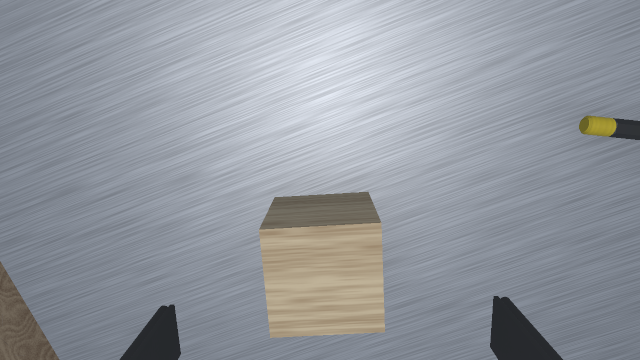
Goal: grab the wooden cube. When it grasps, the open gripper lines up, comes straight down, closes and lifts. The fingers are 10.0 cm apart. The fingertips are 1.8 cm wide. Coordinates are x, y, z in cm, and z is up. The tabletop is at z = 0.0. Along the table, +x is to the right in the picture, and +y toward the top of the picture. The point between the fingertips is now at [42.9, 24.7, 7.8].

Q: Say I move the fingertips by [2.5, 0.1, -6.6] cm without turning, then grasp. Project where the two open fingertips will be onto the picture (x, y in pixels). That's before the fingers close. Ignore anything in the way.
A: [280, 246] and [487, 240]

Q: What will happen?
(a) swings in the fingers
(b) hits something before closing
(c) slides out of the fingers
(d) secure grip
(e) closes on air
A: b

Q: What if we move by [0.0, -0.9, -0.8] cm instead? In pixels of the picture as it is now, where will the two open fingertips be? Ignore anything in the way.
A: [188, 338] and [478, 331]

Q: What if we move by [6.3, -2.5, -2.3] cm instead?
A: [365, 353] and [624, 347]
